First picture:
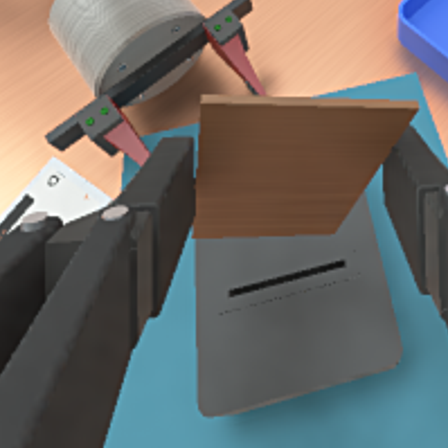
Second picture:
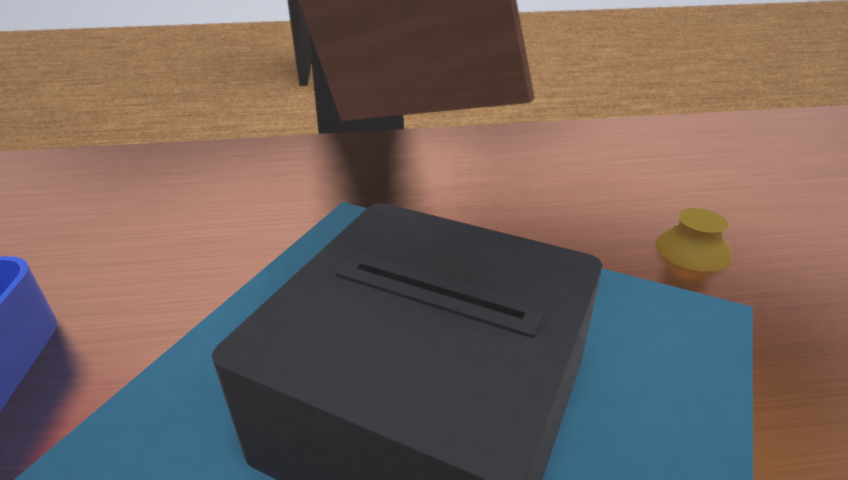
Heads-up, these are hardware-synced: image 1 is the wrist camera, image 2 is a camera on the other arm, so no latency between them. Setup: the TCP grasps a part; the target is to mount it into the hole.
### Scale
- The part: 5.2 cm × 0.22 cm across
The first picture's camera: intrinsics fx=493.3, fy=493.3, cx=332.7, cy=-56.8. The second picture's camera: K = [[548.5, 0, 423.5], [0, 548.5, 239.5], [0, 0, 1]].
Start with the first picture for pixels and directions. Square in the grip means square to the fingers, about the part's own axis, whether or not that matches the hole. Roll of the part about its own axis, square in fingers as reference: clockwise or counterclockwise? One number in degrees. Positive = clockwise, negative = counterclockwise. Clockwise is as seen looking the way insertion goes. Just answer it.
-0.4

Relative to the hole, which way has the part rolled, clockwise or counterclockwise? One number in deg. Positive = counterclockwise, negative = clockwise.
-7.3

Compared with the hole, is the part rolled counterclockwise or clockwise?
clockwise

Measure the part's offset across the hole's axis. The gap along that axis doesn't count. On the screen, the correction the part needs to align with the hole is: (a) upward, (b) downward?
(b) downward

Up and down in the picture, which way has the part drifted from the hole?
Up

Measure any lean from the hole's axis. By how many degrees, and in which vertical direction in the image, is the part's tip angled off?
3.9° down

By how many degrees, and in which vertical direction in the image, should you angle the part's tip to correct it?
3.9° up

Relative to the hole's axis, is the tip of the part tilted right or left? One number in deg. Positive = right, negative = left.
-16.1

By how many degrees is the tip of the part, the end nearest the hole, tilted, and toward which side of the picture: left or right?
16.1° to the left

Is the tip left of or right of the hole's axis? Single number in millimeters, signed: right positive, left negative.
-1.1

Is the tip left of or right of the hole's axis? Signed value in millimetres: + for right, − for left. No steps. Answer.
-1.1
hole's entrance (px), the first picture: [287, 278]
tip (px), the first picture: [265, 233]
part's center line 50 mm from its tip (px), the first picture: [285, 180]
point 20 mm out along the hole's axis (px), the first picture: [281, 269]
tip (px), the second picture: [426, 111]
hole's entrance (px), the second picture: [436, 289]
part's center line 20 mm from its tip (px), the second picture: [400, 19]
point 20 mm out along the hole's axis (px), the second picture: [436, 231]
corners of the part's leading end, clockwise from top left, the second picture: [341, 121], [347, 118], [534, 99], [530, 103]
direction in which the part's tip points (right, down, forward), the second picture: [0.27, 0.85, 0.45]
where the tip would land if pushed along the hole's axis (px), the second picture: [427, 300]
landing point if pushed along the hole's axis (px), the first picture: [285, 263]

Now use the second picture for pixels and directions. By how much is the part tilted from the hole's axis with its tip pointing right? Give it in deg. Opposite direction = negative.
15.2
